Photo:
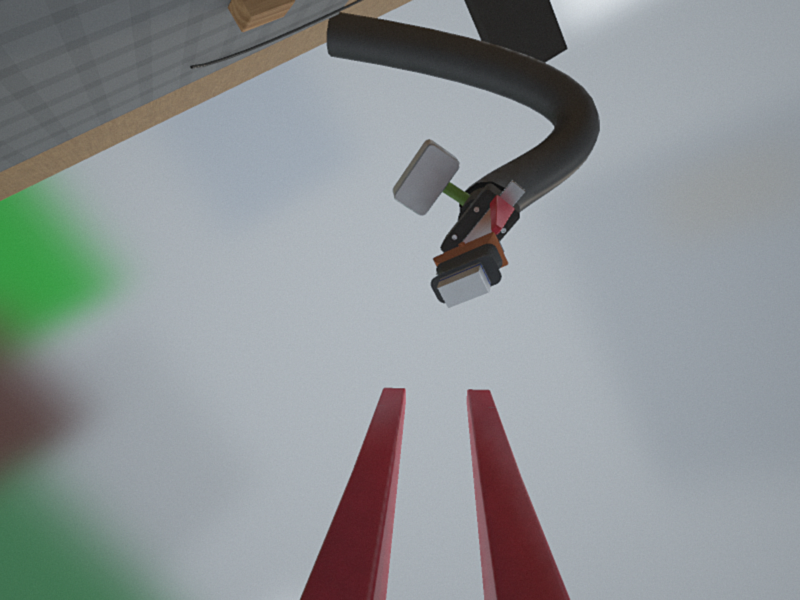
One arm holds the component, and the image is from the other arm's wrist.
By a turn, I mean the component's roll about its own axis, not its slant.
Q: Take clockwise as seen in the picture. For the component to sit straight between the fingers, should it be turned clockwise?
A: No
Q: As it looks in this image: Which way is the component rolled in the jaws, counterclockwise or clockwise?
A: Clockwise
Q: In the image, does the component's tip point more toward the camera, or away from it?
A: Toward
